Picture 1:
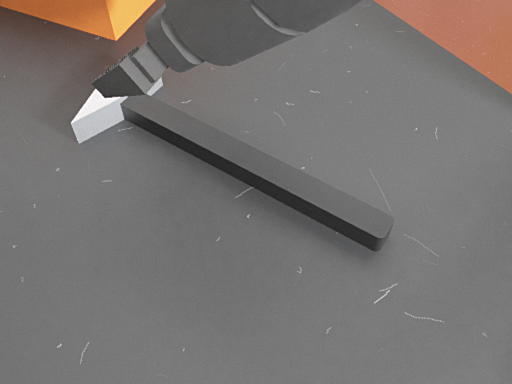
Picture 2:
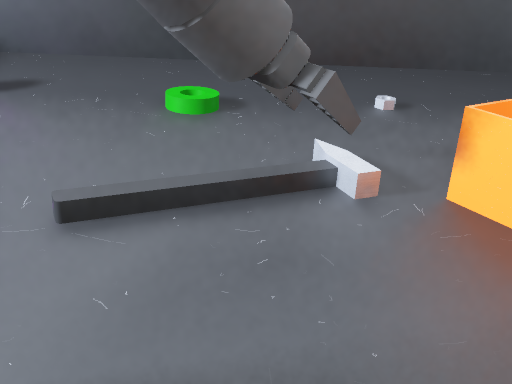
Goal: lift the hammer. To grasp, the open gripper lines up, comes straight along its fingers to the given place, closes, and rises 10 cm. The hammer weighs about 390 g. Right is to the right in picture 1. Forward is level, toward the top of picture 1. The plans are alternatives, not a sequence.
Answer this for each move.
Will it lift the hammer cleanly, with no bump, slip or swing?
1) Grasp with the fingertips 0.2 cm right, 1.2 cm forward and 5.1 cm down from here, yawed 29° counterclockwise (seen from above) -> No.
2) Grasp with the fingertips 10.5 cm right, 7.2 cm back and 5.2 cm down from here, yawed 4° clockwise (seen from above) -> No.
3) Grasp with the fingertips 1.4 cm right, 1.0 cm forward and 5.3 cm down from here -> Yes.
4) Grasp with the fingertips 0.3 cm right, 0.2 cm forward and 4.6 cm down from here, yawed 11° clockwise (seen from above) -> Yes.
